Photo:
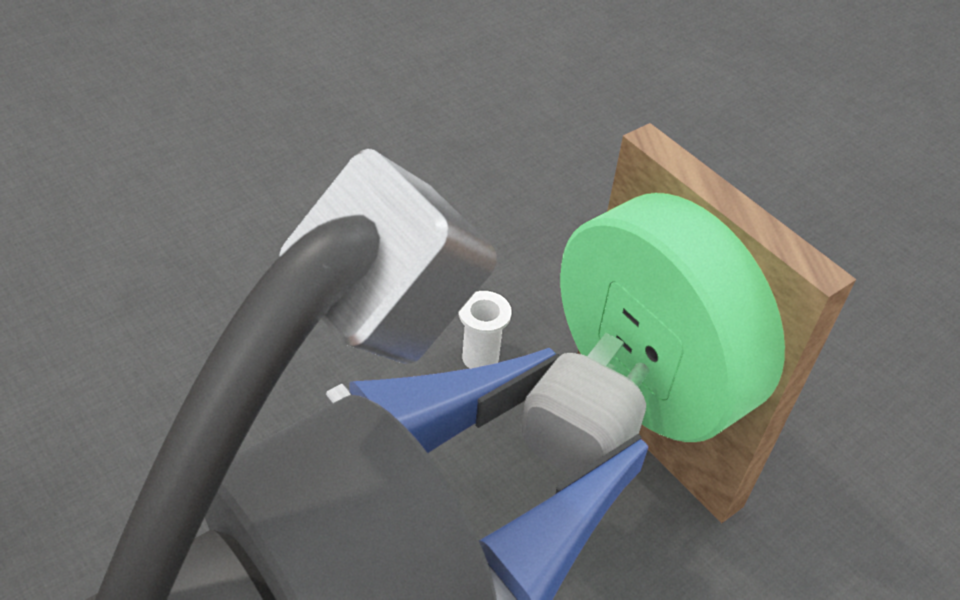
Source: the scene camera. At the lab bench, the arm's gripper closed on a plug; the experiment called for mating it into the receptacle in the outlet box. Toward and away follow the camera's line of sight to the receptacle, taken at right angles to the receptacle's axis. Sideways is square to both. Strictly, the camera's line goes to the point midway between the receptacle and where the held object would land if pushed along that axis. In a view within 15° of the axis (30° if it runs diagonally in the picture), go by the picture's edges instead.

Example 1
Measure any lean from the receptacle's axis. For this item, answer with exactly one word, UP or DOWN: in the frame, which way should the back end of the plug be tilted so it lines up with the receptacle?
UP
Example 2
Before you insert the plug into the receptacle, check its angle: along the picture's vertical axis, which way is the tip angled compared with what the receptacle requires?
Up
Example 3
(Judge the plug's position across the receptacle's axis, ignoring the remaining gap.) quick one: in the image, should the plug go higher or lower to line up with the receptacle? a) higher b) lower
a
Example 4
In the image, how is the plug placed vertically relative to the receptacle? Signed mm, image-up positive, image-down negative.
-3 mm
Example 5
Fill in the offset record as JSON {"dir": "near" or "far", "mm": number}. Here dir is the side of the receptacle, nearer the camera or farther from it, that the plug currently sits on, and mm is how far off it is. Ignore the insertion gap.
{"dir": "far", "mm": 4}
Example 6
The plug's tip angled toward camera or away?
away
